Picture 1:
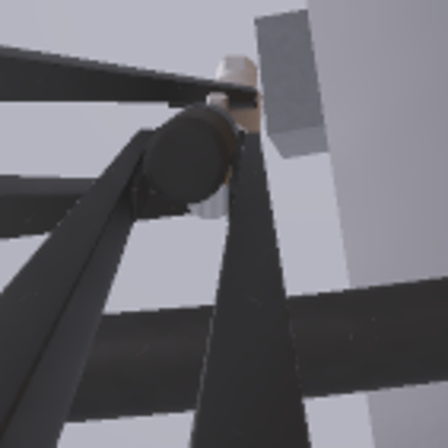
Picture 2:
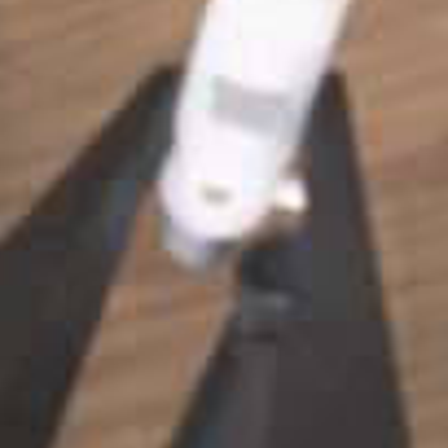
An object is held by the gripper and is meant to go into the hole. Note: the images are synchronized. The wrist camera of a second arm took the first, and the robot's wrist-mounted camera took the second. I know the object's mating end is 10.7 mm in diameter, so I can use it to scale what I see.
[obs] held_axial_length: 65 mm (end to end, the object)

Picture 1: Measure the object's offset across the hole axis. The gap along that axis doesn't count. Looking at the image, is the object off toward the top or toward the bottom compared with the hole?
It's off toward the bottom of the image.
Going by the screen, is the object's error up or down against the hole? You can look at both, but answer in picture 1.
The error is down on the screen.
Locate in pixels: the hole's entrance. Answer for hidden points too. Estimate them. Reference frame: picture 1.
x=203, y=139
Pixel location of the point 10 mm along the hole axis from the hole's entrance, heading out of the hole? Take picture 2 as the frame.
x=281, y=202
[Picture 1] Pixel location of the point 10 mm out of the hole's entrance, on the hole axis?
x=209, y=132
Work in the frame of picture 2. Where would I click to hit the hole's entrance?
x=285, y=262
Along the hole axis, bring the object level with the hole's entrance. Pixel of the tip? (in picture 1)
x=208, y=202
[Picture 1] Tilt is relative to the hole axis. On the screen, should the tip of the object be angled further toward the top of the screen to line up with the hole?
Yes
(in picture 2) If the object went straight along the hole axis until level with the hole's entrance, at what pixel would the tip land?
x=199, y=256
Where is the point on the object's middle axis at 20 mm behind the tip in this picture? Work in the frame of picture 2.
x=236, y=127
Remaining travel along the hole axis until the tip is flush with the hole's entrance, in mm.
2 mm
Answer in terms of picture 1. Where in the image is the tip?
x=210, y=199
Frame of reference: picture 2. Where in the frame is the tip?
x=197, y=242
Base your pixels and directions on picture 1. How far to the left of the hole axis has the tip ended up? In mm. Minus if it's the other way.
-1
